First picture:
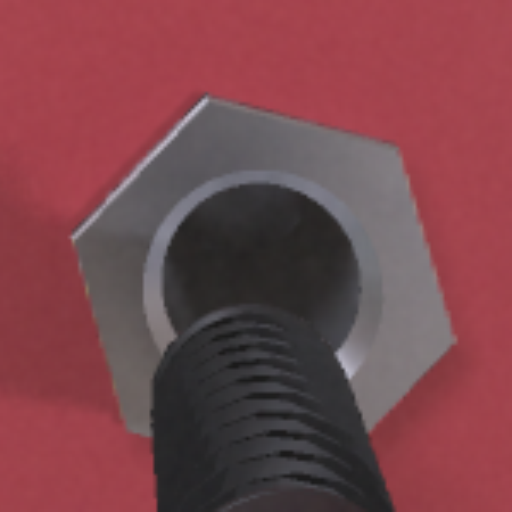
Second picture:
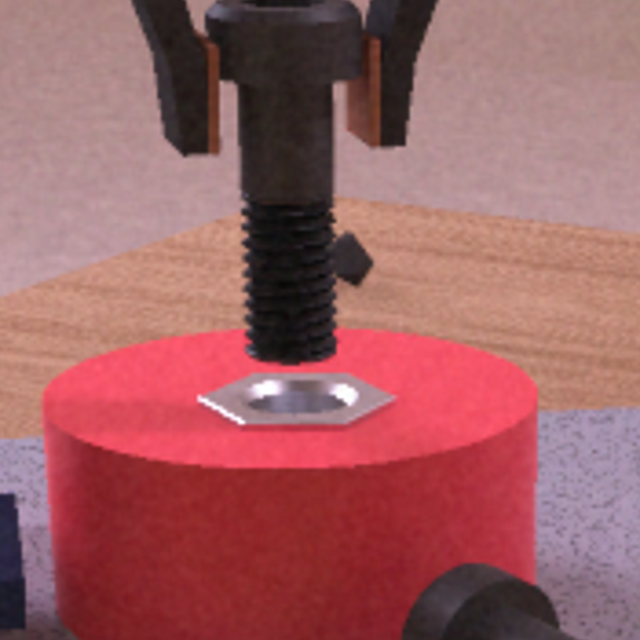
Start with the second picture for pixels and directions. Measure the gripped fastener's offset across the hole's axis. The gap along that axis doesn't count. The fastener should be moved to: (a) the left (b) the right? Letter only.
b

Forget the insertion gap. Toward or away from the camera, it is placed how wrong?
Too much toward the camera

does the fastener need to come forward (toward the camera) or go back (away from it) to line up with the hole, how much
back, 6.5 mm

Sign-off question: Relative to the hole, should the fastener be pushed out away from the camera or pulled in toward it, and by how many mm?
Out away from the camera, 6.5 mm
